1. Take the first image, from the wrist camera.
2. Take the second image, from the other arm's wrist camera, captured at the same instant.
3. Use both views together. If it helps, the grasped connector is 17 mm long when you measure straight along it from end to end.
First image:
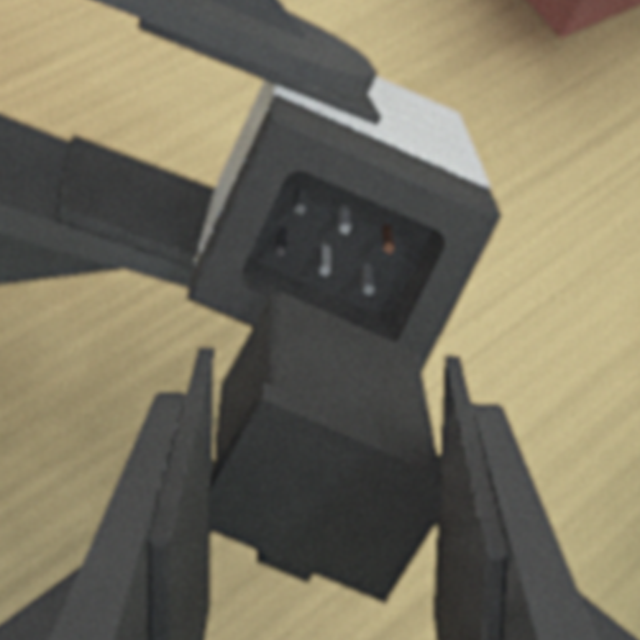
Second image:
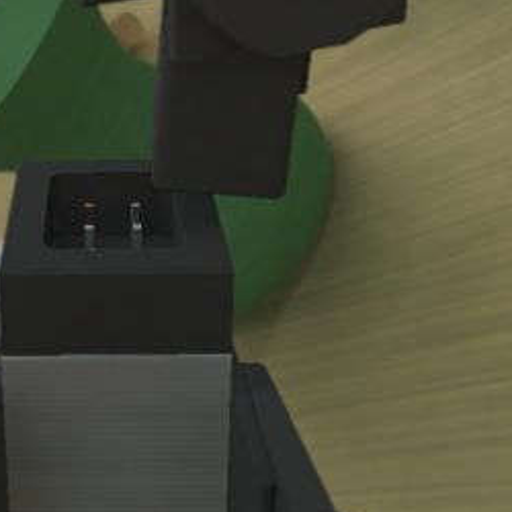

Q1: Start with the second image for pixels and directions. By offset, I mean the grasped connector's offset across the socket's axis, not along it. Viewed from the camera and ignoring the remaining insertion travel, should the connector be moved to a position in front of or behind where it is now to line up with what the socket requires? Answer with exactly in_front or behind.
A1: in_front
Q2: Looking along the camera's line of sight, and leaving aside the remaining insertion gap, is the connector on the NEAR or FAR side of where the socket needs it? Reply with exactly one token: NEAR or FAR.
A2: FAR
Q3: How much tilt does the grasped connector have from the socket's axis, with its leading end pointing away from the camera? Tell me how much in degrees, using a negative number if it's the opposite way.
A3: -4
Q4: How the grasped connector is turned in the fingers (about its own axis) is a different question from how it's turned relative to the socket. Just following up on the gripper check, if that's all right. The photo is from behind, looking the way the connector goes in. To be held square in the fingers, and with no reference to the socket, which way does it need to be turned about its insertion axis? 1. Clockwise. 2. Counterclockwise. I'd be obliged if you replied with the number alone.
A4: 2
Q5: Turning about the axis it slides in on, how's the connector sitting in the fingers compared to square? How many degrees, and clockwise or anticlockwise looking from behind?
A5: 26 degrees clockwise
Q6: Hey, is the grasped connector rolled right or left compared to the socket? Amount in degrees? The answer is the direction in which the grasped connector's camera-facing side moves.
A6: left, 3°
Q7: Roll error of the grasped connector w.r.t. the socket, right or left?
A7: left
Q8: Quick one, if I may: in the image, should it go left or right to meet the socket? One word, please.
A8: left
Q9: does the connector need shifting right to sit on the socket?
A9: no
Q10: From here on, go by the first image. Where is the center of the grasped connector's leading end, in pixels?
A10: (319, 372)
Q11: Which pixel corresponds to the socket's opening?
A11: (342, 259)
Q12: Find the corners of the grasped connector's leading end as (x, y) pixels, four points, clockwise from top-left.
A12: (273, 286), (424, 354), (363, 454), (215, 390)
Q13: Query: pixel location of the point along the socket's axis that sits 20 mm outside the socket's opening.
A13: (347, 369)
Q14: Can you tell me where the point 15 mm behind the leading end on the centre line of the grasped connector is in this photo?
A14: (325, 489)
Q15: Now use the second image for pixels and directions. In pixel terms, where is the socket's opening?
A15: (112, 207)
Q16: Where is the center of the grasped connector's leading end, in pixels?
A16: (213, 166)
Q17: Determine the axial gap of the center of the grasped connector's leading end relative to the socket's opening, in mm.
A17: 2.9 mm
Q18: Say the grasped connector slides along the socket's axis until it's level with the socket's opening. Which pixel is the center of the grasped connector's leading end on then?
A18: (212, 196)
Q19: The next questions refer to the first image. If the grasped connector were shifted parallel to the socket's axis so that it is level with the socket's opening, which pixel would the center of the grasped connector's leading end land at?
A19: (319, 356)
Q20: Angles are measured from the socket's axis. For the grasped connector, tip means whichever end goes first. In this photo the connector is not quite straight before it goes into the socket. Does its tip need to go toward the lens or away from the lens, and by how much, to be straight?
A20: Away from the lens, 6°
